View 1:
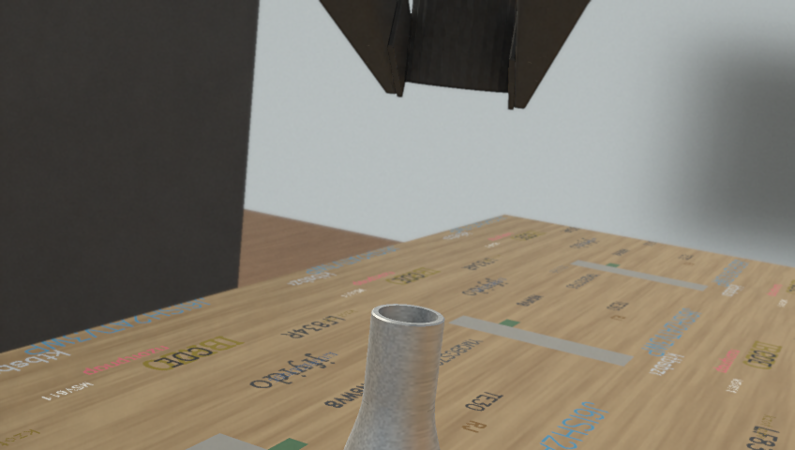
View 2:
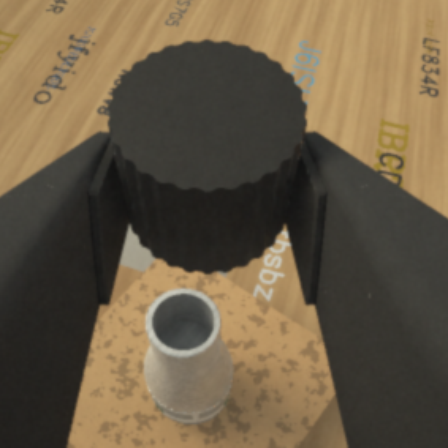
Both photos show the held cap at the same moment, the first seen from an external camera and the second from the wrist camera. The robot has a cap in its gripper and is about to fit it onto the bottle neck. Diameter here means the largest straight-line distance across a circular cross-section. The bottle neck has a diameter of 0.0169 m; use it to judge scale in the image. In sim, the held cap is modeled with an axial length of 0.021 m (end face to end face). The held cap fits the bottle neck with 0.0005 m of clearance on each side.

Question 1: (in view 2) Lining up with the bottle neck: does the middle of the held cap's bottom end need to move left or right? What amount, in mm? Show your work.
Leading end at (207, 201), bottle neck at (183, 321)
Gap along the axis ≈ 52.3 mm
Pushed straight on, it lands at (207, 323)
Its miss has a component of 24.0 px right
Scale that way ≈ 4.53 px/mm
Offset = 24.0 / 4.53 = 5.3 mm
=> 5.3 mm left
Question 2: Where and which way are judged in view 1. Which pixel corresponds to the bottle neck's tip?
(408, 313)
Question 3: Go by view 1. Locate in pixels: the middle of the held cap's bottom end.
(457, 87)
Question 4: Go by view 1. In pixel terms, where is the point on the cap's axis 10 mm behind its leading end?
(462, 40)
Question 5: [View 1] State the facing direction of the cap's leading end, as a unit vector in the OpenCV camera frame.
[-0.10, 0.98, 0.18]
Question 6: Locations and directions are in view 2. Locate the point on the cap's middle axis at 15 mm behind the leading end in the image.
(207, 137)
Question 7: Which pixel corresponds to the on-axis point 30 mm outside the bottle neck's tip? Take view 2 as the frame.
(177, 264)
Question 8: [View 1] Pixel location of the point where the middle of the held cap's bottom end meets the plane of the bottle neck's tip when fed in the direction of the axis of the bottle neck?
(431, 317)
